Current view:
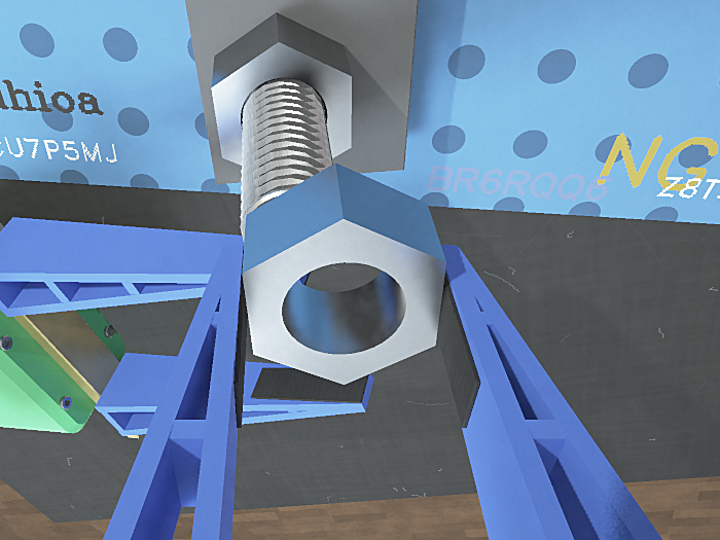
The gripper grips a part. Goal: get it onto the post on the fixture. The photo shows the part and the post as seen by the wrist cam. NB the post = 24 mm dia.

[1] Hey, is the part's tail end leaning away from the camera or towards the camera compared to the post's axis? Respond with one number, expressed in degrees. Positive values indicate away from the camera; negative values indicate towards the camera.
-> -4.1
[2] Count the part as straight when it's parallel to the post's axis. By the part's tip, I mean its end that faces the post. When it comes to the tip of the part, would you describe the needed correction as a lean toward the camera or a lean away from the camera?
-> Toward
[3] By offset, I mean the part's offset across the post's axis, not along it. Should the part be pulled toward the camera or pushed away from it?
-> pulled
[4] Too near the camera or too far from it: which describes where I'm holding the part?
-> Too far from it.
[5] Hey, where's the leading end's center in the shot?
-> (336, 250)
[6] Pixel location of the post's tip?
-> (292, 232)
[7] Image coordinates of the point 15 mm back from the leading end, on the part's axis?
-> (341, 293)
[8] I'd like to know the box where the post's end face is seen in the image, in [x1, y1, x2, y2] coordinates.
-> [244, 193, 339, 268]
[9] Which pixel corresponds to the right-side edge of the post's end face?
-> (340, 227)
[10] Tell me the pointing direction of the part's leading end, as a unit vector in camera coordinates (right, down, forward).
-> [0.00, -0.66, 0.76]
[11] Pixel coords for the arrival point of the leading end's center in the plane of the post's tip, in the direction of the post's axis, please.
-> (334, 237)
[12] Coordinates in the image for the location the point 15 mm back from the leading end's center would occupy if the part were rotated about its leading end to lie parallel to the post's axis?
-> (343, 297)
